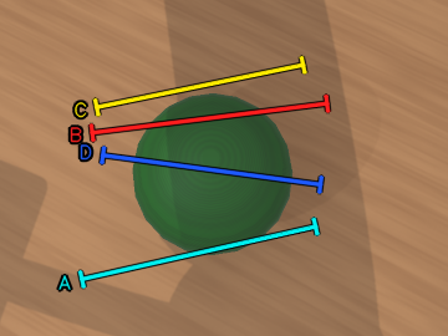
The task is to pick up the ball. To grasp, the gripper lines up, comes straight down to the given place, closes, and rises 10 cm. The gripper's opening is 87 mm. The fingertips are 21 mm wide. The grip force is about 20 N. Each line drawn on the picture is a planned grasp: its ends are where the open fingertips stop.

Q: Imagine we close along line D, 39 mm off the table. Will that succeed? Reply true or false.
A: true
